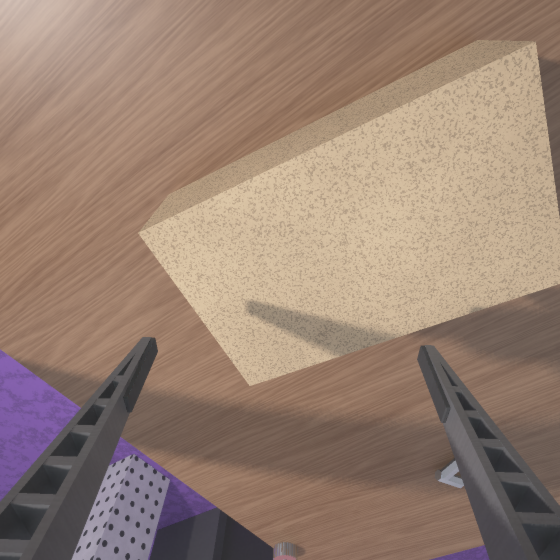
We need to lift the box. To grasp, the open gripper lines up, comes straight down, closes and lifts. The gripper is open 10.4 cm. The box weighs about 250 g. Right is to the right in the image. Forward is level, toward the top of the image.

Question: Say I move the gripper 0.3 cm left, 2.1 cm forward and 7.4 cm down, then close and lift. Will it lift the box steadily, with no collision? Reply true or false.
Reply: false
